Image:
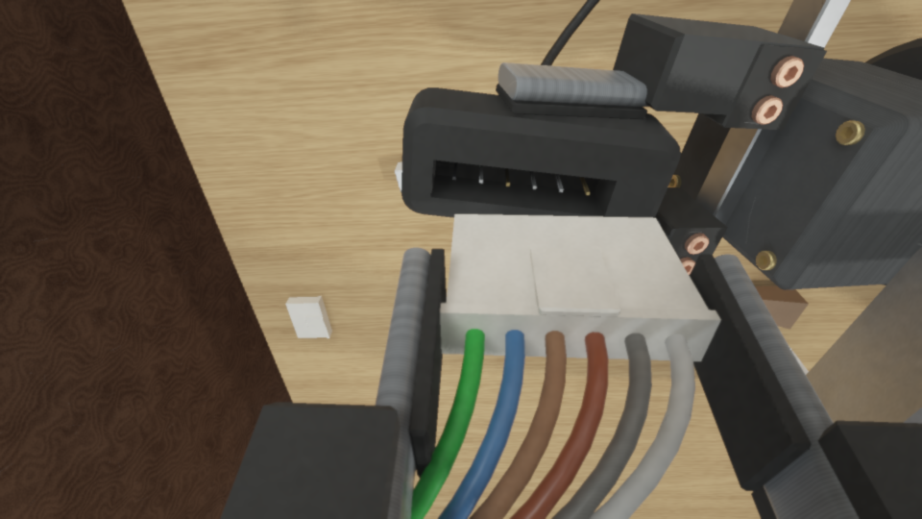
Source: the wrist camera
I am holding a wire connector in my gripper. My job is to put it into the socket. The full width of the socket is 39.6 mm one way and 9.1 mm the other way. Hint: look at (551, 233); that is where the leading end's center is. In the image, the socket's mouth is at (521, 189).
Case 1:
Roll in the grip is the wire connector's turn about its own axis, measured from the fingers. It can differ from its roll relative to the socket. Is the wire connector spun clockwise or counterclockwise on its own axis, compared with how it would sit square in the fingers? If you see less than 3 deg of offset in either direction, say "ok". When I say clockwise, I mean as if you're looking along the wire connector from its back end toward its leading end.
ok
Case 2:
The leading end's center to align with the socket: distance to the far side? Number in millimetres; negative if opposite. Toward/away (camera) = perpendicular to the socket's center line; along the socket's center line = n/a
-4.6
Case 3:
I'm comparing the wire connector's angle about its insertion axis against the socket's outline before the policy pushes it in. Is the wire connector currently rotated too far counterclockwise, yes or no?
Yes.
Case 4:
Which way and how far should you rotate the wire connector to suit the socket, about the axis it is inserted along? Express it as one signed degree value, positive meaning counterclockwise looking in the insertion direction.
-6°
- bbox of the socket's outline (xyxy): [430, 159, 617, 216]
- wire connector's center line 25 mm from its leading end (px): (570, 321)
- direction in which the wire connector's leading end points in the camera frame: [0.04, -0.60, 0.80]
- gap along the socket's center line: 12.2 mm
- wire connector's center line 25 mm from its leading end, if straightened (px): (570, 321)
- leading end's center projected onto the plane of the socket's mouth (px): (545, 202)
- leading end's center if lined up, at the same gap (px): (526, 218)
